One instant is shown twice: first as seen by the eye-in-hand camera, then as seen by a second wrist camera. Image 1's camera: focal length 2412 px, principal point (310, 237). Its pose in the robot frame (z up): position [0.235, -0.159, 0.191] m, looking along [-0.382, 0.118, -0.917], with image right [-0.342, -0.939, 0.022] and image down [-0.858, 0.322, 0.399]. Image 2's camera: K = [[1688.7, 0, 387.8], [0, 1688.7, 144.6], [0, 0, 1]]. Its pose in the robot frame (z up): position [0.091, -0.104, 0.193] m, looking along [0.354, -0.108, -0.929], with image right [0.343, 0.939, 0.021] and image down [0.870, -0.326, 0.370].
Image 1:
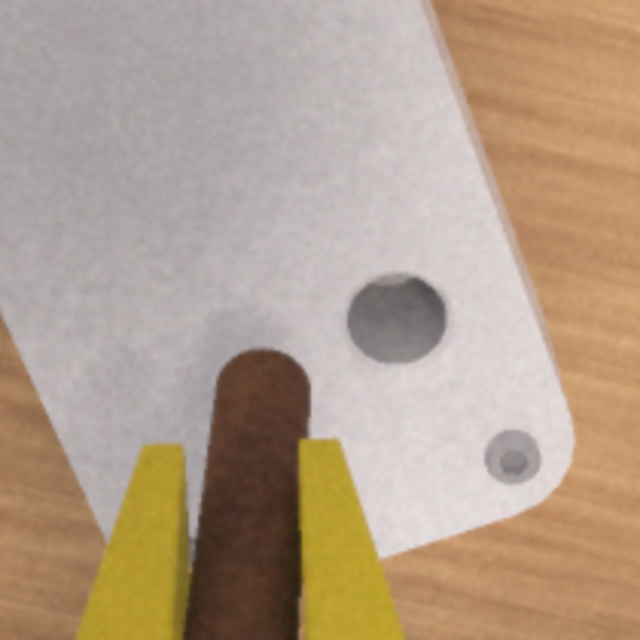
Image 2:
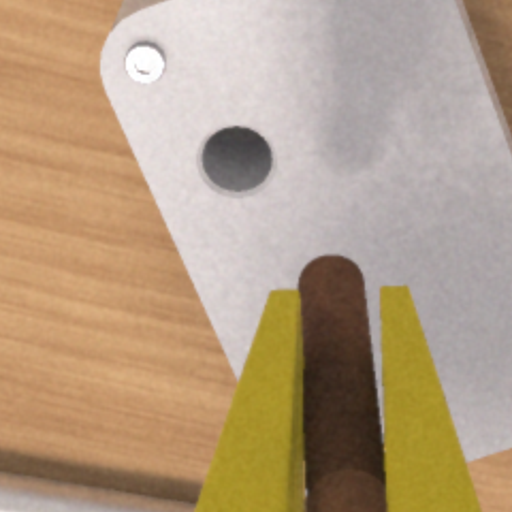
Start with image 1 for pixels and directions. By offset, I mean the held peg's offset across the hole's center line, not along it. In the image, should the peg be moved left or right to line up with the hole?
Right
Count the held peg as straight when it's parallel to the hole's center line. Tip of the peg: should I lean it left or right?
Left.
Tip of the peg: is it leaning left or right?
Right.
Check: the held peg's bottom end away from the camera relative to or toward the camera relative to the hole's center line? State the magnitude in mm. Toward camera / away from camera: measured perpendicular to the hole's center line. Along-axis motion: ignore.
5.6 mm toward
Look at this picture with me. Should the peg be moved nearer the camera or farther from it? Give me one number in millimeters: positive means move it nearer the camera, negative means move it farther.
-5.6 mm
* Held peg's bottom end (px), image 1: (263, 391)
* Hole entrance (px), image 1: (397, 323)
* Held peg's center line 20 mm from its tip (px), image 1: (250, 535)
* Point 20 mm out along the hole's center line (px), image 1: (412, 444)
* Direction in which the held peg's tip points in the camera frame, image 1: [0.02, -0.39, 0.92]
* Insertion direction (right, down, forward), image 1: [-0.02, -0.40, 0.92]
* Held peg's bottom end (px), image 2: (331, 284)
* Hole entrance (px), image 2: (236, 161)
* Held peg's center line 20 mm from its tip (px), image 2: (339, 384)
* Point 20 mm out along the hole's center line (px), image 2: (224, 236)
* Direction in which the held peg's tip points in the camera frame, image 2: [-0.07, -0.37, 0.92]
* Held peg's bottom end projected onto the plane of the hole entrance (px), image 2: (333, 200)
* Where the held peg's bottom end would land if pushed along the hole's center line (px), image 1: (262, 267)
